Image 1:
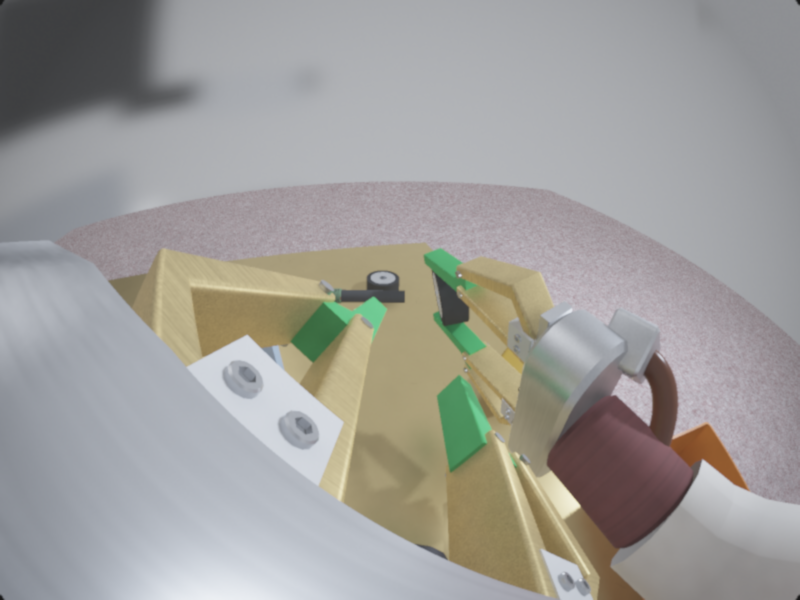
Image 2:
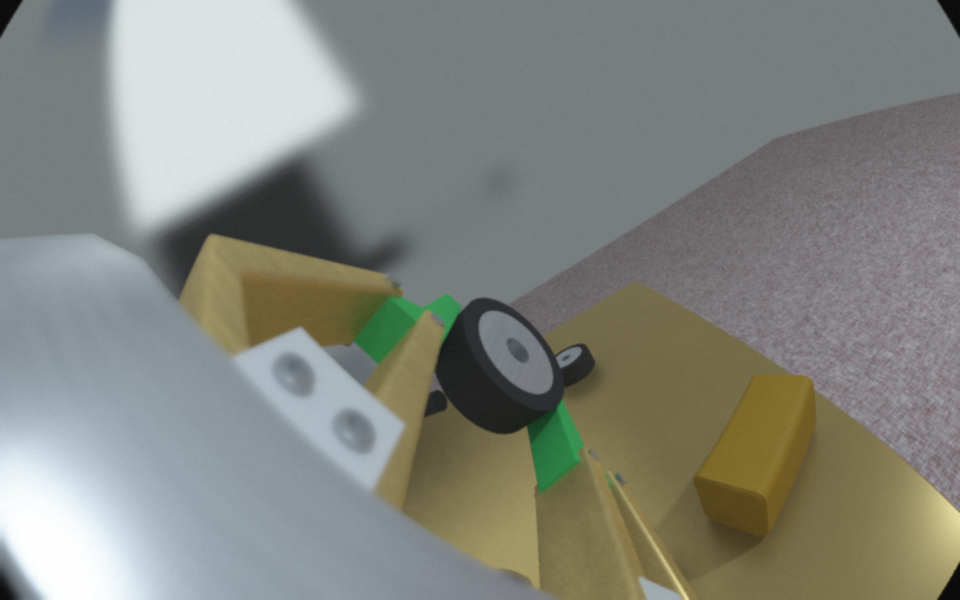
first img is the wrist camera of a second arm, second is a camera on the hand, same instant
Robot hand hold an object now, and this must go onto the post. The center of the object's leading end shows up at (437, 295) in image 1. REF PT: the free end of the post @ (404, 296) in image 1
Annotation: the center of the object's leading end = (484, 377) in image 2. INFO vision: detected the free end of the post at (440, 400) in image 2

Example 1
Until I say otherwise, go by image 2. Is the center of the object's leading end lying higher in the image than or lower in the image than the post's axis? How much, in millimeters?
Higher, 1.8 mm
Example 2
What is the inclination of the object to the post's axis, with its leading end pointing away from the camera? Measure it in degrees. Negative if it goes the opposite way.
5
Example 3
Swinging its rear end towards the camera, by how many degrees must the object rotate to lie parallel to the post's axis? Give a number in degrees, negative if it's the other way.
-5
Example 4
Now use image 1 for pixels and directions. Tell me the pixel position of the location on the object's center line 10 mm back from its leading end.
(449, 292)
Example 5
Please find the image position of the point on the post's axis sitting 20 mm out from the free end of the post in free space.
(429, 297)
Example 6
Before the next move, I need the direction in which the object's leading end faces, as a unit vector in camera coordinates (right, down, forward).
[-0.98, 0.19, 0.06]
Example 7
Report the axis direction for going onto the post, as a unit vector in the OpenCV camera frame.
[-1.00, -0.01, -0.07]
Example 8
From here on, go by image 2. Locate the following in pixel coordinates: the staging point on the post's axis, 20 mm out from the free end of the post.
(475, 386)
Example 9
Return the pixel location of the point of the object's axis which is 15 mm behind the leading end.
(509, 357)
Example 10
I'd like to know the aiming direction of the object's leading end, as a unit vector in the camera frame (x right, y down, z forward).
[-0.62, 0.63, 0.46]
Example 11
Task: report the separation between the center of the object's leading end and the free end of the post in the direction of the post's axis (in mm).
25.9 mm
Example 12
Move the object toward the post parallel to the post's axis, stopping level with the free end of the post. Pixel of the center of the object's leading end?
(438, 396)
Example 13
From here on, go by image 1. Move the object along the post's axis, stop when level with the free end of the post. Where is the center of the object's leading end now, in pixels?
(404, 294)
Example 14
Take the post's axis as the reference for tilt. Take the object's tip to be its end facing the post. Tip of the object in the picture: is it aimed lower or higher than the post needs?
lower
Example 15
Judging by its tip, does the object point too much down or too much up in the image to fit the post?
down
